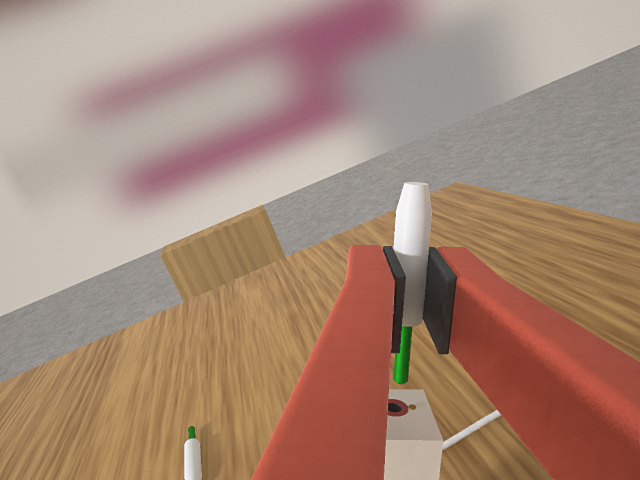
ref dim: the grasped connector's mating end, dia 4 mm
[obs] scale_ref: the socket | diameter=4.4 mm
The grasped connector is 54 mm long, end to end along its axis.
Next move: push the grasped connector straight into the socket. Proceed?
Not yet. Tilt the grasped connector's back end 2.6° to the near side, pivoting on its leading end. Move the grasped connector 1.2 mm left and 1.9 mm to the near side. Then slide it straight in.
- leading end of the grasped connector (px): (400, 381)
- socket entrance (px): (393, 407)
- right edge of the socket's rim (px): (402, 408)
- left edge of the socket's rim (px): (385, 406)
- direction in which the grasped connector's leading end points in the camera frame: [-0.03, 0.97, 0.25]
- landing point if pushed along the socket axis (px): (398, 404)
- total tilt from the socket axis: 2.6°
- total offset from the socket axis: 2.3 mm
